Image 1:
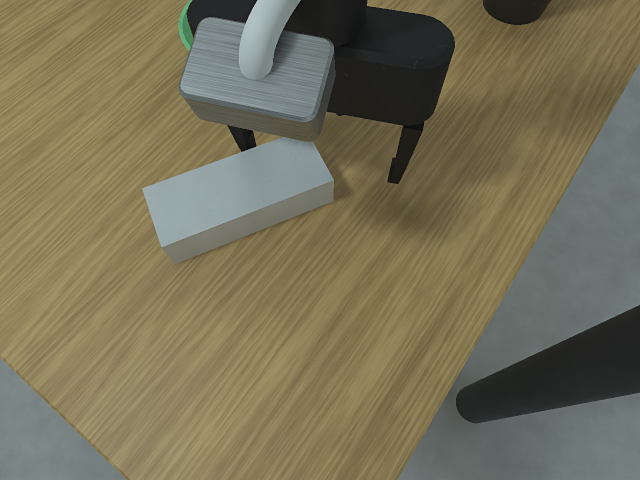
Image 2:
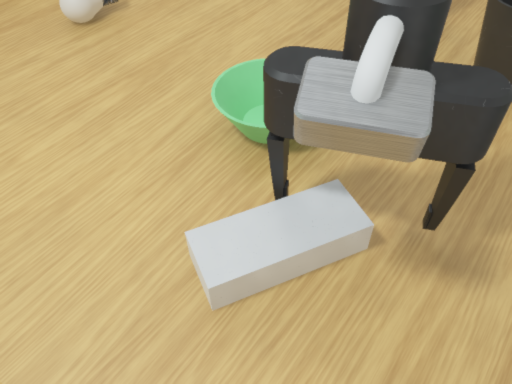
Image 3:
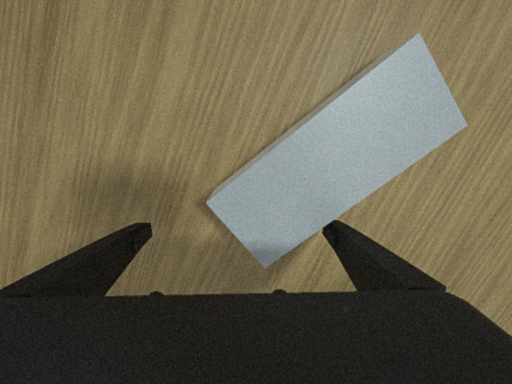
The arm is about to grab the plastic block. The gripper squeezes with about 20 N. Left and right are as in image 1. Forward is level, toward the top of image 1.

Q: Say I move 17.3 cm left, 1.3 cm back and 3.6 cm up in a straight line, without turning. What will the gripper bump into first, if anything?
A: The plastic block
